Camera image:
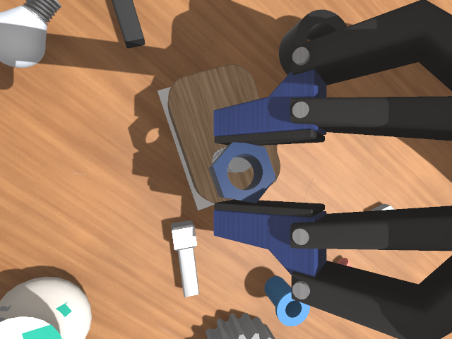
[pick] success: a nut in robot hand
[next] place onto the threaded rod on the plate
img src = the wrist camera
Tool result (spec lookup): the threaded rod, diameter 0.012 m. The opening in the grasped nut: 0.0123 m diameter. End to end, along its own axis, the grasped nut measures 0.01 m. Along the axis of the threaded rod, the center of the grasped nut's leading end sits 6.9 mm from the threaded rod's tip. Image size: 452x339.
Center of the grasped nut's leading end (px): (237, 173)
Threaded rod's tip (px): (239, 157)
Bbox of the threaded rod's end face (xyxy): [225, 142, 253, 172]
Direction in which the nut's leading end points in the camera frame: [-0.20, 0.07, 0.98]
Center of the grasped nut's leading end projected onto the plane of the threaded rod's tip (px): (233, 173)
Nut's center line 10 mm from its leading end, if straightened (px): (245, 173)
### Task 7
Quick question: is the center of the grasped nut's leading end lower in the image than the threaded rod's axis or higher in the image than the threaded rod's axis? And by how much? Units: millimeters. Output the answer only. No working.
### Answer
Lower, 6 mm
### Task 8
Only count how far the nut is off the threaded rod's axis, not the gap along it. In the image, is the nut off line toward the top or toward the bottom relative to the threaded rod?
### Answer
Toward the bottom
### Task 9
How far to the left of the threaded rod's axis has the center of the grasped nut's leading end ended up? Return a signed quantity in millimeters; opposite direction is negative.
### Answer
+3
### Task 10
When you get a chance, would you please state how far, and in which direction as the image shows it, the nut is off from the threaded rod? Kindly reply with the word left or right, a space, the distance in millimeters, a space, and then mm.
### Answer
left 3 mm
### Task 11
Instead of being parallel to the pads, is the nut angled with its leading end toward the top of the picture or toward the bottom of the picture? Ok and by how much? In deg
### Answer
Down, 4 deg
